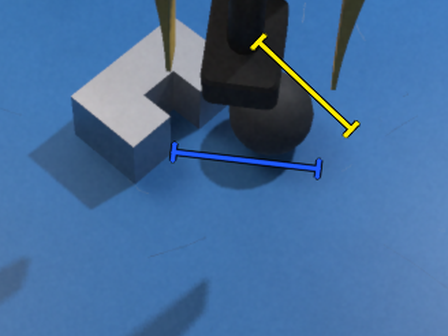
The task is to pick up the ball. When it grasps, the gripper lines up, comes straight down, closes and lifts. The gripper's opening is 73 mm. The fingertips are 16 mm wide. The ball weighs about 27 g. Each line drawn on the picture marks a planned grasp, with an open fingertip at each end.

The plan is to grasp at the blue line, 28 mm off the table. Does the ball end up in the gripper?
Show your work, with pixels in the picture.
Open fingertips: (173, 152) and (318, 168)
Way in: clear.
Between the pads: nothing. They close 7 mm to the side of it.
Answer: No
